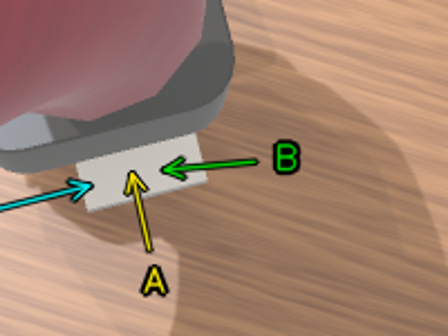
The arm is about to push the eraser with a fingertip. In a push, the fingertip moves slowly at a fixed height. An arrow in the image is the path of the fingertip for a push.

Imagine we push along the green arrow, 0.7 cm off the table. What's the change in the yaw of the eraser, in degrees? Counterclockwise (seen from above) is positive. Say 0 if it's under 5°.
0

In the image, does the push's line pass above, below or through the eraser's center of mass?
Through it

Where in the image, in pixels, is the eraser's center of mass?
(141, 172)

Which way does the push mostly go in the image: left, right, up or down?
left

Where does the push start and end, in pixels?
From (255, 161) to (164, 169)
